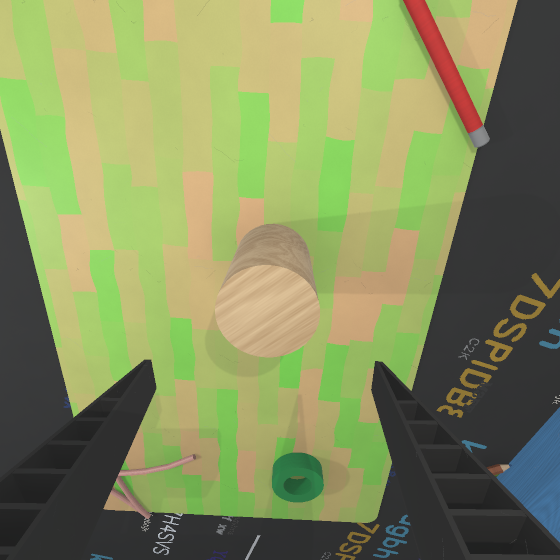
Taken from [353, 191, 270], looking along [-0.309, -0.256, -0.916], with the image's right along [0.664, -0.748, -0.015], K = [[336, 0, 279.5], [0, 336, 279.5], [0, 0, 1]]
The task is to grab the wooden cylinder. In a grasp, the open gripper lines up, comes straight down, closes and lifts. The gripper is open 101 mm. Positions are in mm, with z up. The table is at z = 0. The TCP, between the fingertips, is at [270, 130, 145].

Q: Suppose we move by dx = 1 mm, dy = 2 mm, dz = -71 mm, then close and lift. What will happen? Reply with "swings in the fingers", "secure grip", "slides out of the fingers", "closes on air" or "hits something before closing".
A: secure grip

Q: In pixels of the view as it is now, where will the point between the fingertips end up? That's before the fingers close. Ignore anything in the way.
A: [268, 300]

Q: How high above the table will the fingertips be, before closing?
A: 74 mm
